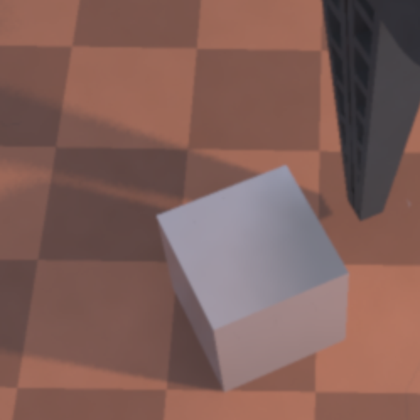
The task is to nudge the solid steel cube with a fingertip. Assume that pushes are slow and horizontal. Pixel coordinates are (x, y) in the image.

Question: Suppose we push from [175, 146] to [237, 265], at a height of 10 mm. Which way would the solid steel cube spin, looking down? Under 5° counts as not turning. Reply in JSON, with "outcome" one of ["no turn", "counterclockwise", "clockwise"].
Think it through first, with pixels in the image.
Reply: In the image, it goes mostly down.
The center of mass is at [254, 280]. Projected to the push's height, it's at [256, 298].
The push's line passes through the center of mass.
Pushing down, through the center of mass, slides it with almost no turn.
Answer: {"outcome": "no turn"}
